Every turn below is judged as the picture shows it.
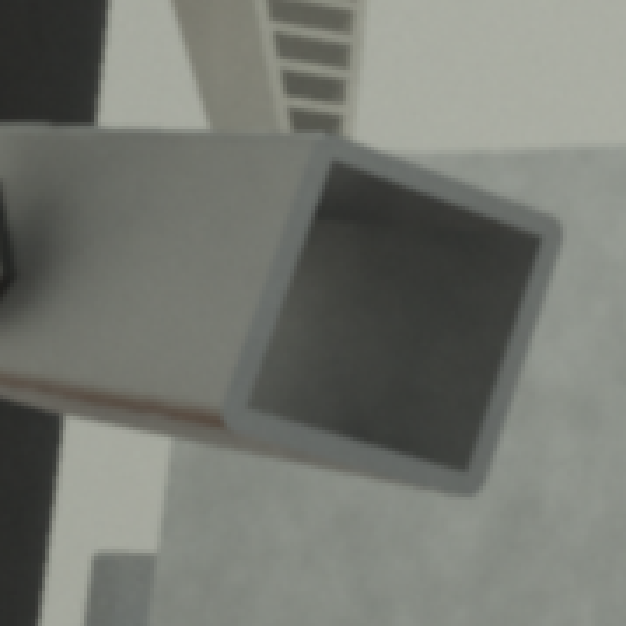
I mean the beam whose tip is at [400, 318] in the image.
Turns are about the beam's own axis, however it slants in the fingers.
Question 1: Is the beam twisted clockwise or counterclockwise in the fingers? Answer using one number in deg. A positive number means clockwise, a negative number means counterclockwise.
11
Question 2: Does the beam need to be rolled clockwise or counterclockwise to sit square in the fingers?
counterclockwise
